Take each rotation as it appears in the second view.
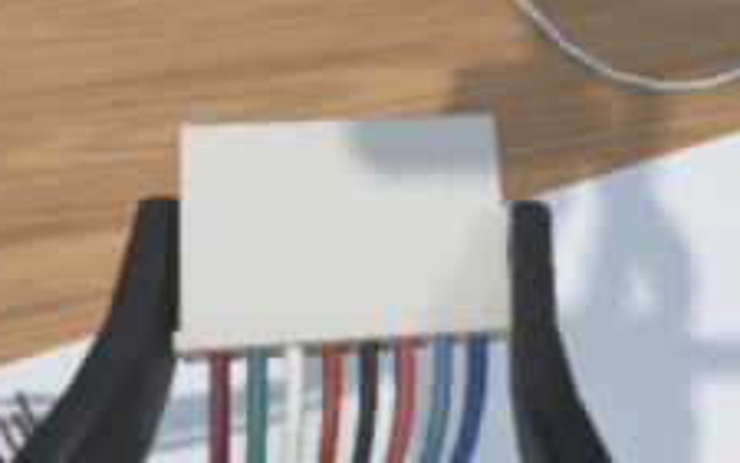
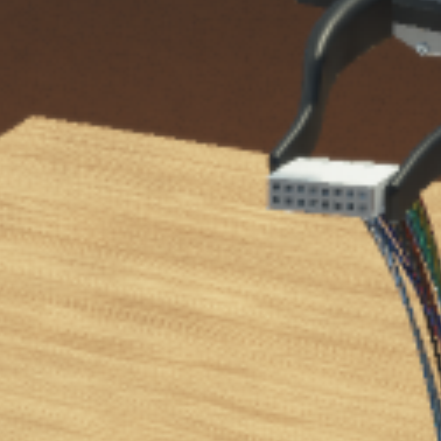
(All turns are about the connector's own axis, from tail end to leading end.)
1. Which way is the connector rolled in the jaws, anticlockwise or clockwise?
anticlockwise
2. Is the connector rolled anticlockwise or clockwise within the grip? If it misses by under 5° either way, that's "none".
anticlockwise
